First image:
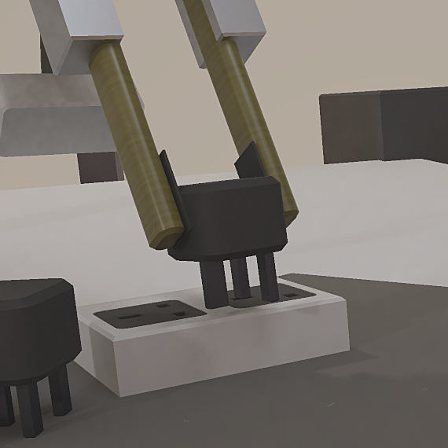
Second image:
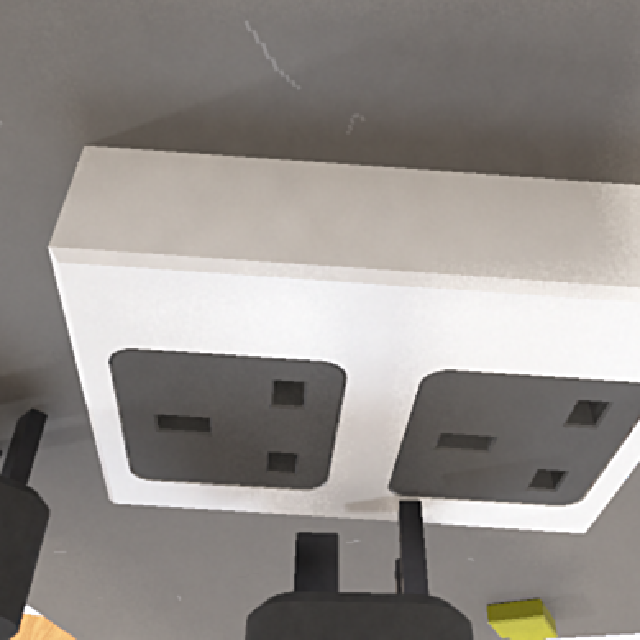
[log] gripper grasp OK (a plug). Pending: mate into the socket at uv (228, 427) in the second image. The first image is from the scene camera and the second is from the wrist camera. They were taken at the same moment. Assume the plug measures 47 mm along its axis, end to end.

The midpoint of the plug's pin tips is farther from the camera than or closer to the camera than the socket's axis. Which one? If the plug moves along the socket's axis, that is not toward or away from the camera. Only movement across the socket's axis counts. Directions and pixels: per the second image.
Farther

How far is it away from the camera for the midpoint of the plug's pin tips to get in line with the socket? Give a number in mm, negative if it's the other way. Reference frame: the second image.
-30.5

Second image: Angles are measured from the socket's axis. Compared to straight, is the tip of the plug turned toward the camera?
No

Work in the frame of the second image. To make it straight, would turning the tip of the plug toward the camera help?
Yes

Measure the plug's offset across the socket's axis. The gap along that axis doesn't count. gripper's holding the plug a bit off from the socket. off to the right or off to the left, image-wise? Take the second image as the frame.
to the right

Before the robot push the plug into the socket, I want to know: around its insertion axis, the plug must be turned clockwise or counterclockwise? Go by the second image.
Clockwise

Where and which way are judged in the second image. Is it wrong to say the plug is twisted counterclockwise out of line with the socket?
No
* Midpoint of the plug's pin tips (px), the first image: (235, 304)
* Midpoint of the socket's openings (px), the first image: (149, 313)
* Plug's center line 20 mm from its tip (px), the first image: (228, 252)
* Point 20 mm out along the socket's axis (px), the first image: (143, 263)
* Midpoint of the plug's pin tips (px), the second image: (357, 536)
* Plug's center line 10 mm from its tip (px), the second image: (357, 588)
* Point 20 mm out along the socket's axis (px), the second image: (215, 546)
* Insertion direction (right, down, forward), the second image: [0.04, -0.72, 0.69]
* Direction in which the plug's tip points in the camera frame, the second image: [0.04, -0.67, 0.74]
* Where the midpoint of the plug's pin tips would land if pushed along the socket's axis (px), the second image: (356, 515)
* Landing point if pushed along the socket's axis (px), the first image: (236, 314)

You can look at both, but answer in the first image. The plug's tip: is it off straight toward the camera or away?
Toward, by 4°.

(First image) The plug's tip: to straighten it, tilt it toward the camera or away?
Away, by 4°.
